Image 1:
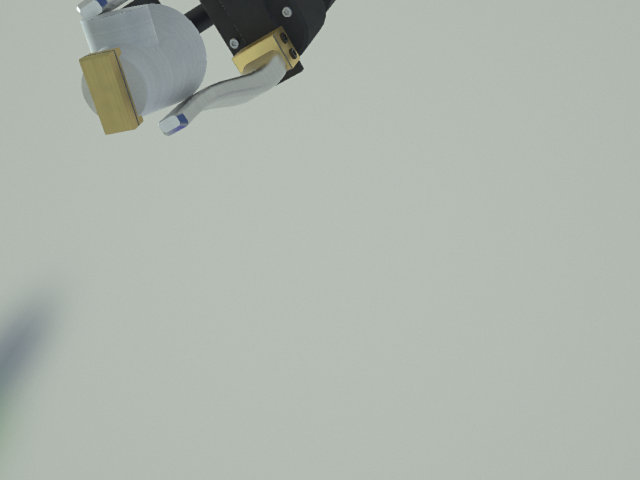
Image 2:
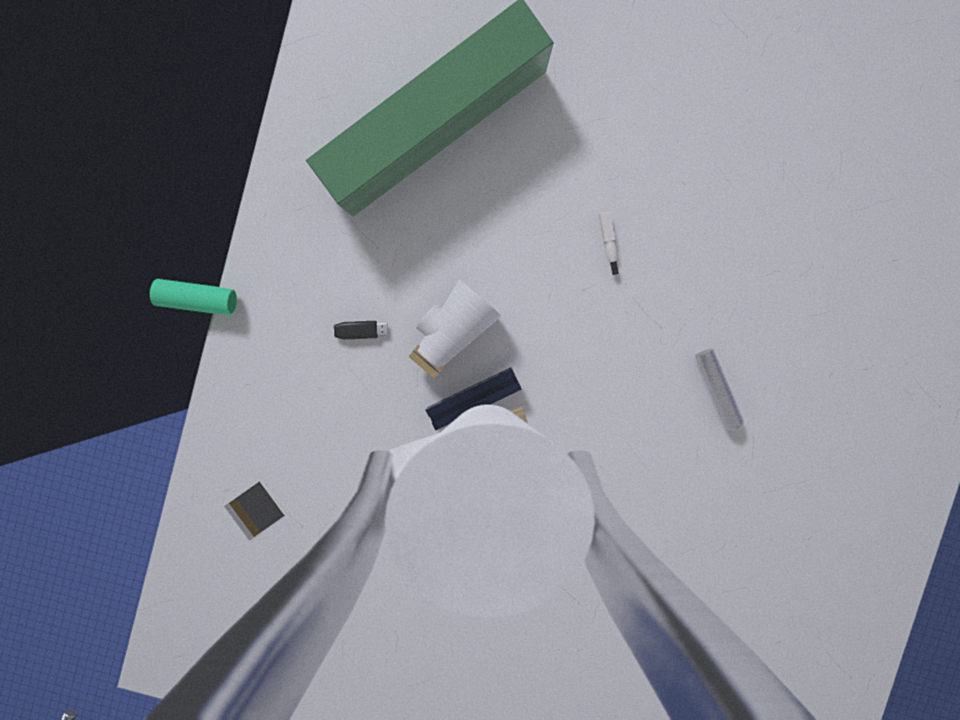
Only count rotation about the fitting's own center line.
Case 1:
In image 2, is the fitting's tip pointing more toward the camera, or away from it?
Away
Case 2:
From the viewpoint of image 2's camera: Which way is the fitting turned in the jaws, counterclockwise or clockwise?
Counterclockwise
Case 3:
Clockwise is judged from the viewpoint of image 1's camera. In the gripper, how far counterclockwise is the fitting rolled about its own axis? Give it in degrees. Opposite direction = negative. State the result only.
-19
